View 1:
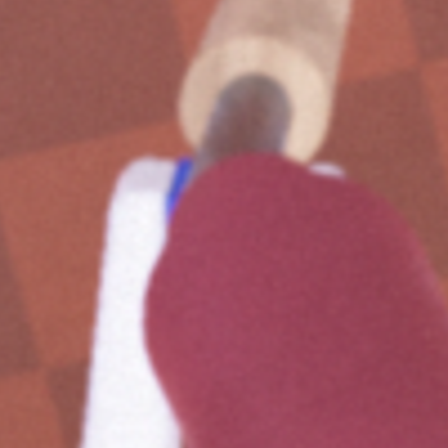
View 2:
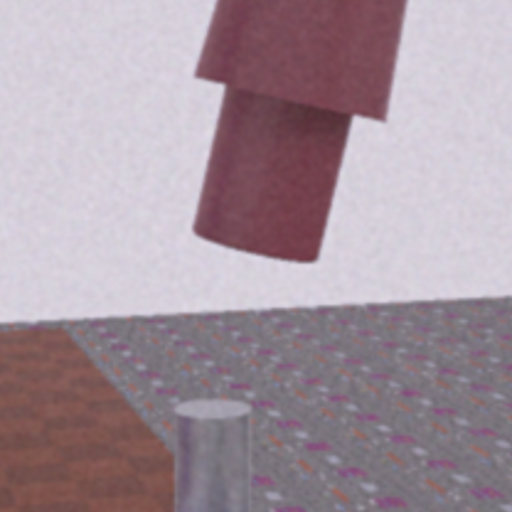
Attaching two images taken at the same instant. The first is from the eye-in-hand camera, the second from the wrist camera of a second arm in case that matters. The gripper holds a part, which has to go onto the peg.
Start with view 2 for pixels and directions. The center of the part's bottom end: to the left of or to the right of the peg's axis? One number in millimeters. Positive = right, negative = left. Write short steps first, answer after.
Leading end at (254, 247), peg at (212, 408)
Gap along the axis ≈ 16.0 mm
Pushed straight on, it lands at (254, 395)
Its miss has a component of 41.9 px right
Scale that way ≈ 9.58 px/mm
Offset = 41.9 / 9.58 = 4.4 mm
Answer: 4.4
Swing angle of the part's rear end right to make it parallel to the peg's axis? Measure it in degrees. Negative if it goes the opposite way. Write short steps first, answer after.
Leading end at (254, 247)
20 mm back along its center line: (299, 59)
If it were straight, that would be at (254, 54)
The difference has a component of 44.8 px right
At about 9.71 px/mm, that's 44.8 / 9.71 = 4.6 mm
Its rear end leans asin(4.6 / 20) = 13° that way, so its leading end points left
Answer: -13
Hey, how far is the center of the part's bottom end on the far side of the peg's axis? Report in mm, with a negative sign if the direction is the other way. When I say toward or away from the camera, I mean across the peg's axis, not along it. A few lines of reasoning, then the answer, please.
View 2: leading end at (254, 247), peg at (212, 408)
View 1: leading end at (254, 237), peg at (215, 236)
Let g be the gap along the axis, d the offset away from view 2's camera, and s the offset to the right in view 2
s ≈ 4.4 mm
In view 2 it looks 16.8 mm out along the axis: 0.97 g + 0.25 d = 16.8
In view 1 it looks -0.8 mm out along the axis: 0.33 g - 0.91 d - 0.23 s = -0.8
Solving: g = 15.9 mm, d = 5.5 mm
Answer: 5.5
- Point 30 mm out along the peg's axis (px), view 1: (172, 373)
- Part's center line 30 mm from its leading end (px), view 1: (325, 391)
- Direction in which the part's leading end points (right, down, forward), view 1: [-0.25, -0.21, 0.95]
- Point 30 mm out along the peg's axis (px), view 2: (211, 113)
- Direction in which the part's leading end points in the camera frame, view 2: [-0.23, 0.97, 0.12]
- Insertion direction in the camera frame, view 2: [0.00, 0.99, 0.12]
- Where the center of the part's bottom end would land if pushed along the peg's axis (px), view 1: (270, 175)
